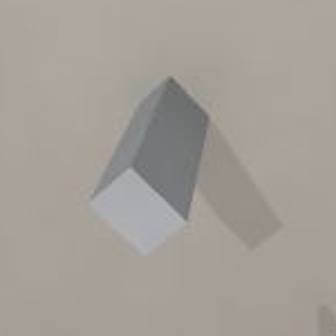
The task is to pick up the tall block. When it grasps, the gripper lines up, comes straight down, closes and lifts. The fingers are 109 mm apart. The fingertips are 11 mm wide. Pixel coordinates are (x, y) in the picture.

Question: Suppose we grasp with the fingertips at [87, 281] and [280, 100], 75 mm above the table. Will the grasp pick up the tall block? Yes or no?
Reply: Yes
